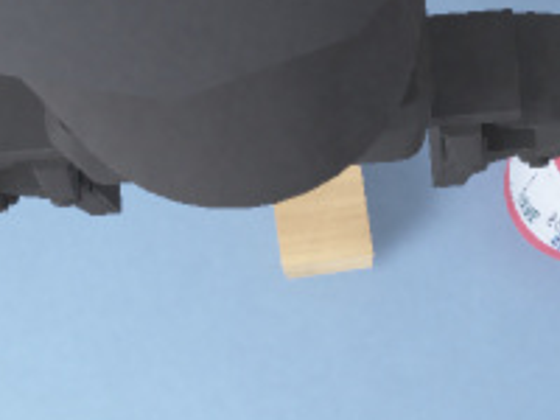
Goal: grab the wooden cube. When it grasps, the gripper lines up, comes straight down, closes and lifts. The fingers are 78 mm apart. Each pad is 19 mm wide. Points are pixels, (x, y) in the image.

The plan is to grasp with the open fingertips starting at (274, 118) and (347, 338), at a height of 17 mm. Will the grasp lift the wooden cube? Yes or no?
Yes
